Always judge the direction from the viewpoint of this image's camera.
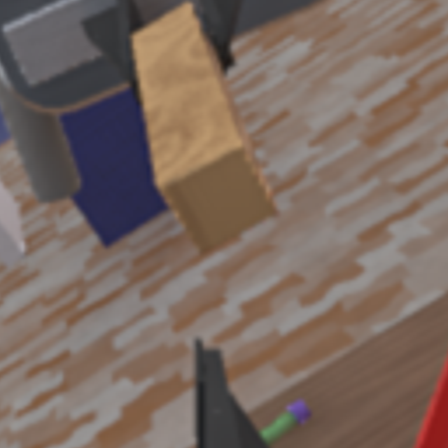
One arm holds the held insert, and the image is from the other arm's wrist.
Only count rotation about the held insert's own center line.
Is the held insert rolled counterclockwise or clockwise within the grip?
counterclockwise

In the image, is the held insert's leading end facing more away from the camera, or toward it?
toward
